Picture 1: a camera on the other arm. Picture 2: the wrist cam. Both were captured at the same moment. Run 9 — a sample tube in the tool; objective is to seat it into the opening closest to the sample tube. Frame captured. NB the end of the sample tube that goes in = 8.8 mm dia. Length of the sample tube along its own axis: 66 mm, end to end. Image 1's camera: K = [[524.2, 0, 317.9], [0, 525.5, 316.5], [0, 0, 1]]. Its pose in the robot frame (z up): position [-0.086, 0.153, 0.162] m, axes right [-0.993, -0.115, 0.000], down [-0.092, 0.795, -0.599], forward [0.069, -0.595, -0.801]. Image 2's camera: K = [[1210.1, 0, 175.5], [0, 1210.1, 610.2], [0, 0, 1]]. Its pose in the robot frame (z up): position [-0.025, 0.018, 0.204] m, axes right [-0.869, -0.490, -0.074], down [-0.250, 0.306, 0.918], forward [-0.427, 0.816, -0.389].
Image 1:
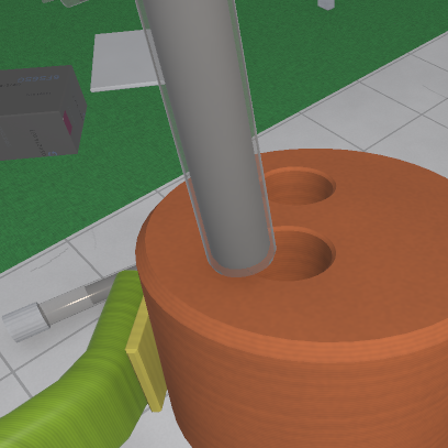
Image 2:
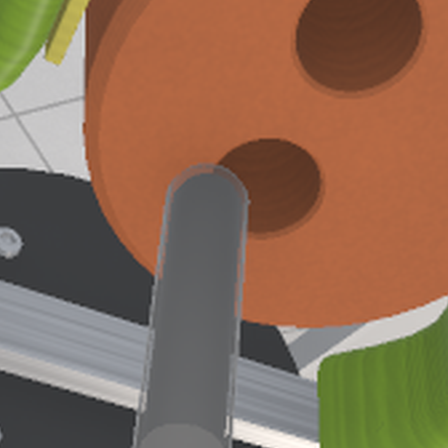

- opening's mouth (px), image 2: (264,190)
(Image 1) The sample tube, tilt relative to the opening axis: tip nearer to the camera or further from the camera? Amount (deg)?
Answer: 0°
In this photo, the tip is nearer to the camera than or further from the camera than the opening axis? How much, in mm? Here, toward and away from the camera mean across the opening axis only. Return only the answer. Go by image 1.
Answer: nearer, 2.0 mm
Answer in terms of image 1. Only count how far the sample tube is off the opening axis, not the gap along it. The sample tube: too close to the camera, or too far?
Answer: Too close
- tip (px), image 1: (243,258)
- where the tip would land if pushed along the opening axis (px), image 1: (243,261)
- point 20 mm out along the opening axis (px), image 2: (279,322)
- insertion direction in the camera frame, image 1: [-0.02, 0.75, 0.66]
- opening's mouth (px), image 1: (287,251)
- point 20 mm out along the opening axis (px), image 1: (284,96)
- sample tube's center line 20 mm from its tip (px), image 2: (194,325)
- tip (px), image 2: (207,196)
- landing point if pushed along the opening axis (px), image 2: (207,192)
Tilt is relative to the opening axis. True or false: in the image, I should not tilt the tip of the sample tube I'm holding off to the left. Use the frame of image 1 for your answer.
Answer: False
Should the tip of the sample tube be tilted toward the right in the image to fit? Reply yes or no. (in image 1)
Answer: no
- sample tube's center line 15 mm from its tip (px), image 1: (218,146)
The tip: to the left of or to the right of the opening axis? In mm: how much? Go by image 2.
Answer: left, 6.1 mm
